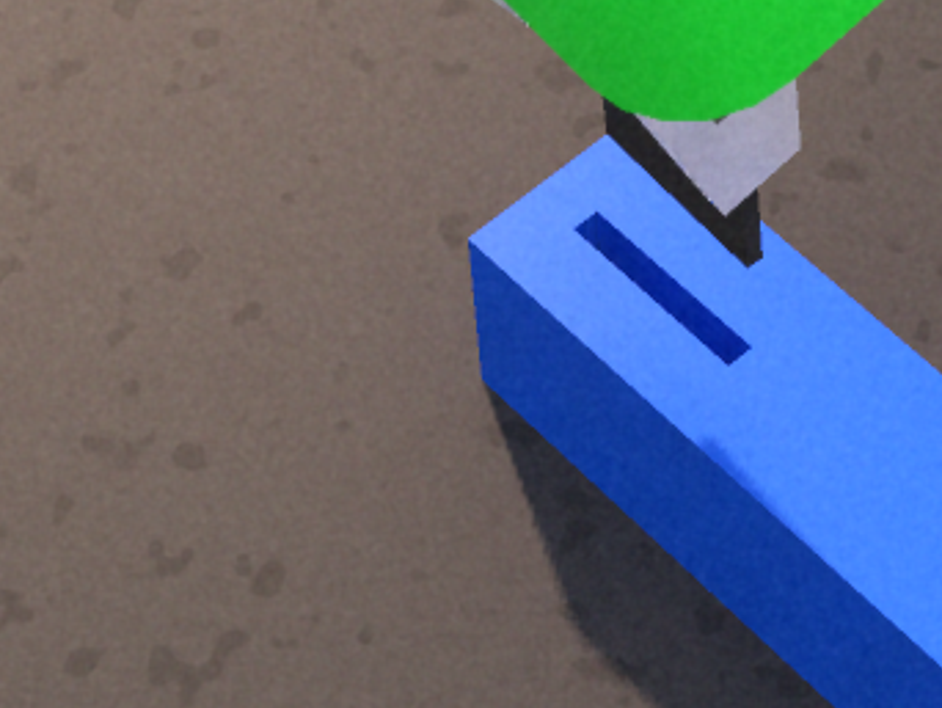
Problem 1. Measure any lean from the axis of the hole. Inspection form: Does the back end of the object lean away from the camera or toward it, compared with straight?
The back end leans 2° away from the camera.

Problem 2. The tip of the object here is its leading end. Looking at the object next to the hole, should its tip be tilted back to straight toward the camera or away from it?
Its tip should be tilted back away from the camera.

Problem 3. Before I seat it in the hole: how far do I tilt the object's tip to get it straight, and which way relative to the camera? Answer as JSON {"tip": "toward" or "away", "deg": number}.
{"tip": "away", "deg": 2}

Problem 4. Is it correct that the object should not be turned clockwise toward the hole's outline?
Yes

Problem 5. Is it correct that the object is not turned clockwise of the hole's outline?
No

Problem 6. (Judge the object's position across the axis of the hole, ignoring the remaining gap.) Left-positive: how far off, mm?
-2.6 mm

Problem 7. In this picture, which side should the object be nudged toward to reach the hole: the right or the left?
It should be nudged toward the left.

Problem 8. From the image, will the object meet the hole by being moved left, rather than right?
Yes

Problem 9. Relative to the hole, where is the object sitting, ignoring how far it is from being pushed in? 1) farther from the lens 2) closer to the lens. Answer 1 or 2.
2

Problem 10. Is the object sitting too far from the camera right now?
No

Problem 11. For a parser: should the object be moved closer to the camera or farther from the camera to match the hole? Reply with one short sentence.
It should be moved farther from the camera.

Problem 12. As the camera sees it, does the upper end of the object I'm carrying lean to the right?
No
